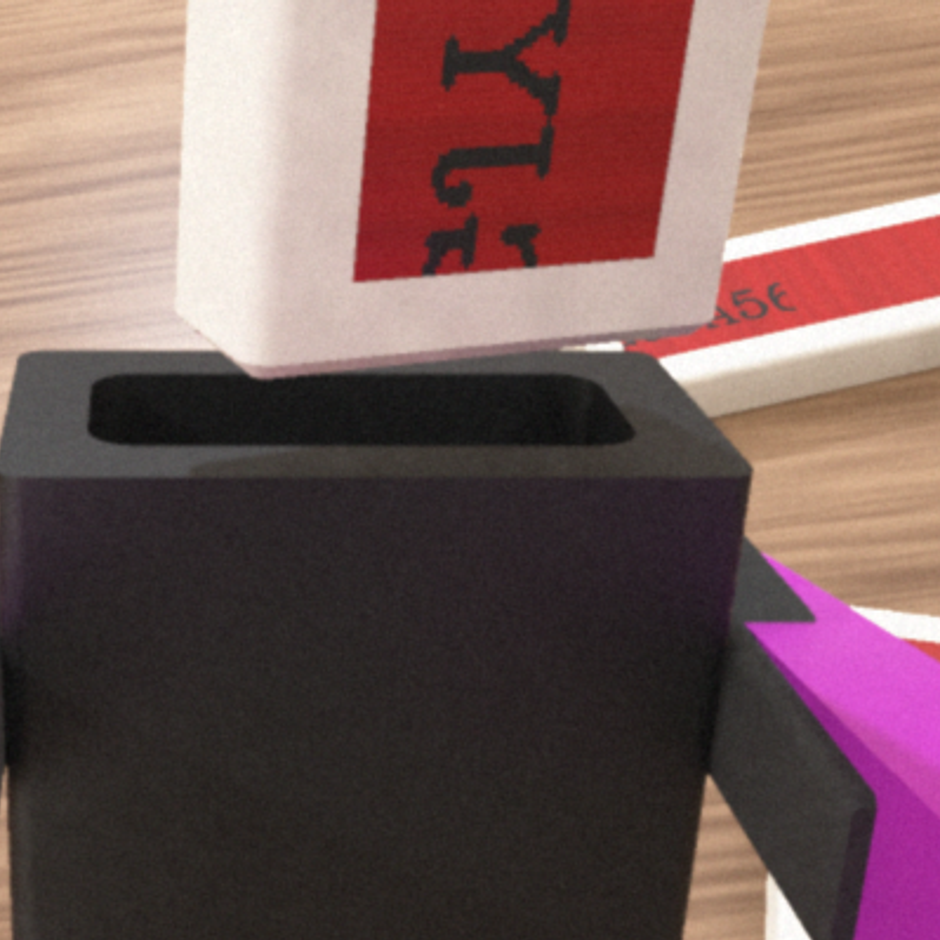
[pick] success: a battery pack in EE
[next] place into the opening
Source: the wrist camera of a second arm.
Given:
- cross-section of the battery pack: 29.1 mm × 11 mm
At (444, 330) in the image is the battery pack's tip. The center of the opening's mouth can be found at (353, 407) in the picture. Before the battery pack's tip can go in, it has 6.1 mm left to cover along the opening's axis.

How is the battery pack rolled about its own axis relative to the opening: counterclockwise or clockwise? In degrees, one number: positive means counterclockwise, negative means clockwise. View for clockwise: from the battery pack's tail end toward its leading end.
21
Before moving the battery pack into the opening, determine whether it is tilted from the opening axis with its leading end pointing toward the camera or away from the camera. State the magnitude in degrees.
Away, 1°
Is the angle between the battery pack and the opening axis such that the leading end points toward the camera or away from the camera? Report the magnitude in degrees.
Away, 1°
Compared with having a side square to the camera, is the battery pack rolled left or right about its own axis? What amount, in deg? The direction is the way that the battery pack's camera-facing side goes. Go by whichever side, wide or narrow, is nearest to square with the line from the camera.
Right, 32°
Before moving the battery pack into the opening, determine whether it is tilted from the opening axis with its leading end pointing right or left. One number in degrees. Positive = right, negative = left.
-2
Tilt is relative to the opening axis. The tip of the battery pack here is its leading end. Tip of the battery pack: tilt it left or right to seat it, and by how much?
Right by 2°
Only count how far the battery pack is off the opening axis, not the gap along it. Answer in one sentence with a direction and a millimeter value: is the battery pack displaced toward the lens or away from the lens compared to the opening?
It is displaced 4.0 mm toward the lens.
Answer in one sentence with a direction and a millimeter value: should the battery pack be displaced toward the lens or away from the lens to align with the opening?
It should be displaced 4.0 mm away from the lens.
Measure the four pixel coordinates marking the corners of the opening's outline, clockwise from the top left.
(91, 373), (592, 373), (647, 446), (85, 446)
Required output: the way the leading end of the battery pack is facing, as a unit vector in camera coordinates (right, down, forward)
[-0.03, 0.90, 0.43]
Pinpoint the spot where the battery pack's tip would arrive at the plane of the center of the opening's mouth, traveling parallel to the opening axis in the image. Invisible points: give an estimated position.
(437, 433)
